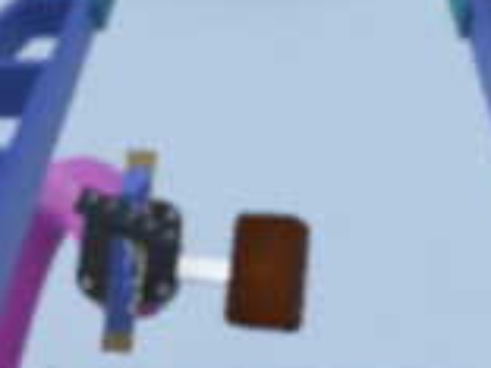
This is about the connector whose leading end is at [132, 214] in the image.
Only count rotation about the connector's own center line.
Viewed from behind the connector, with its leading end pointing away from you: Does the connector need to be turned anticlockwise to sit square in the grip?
No

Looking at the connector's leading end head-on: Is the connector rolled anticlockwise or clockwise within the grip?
Clockwise

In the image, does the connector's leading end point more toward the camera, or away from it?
Toward
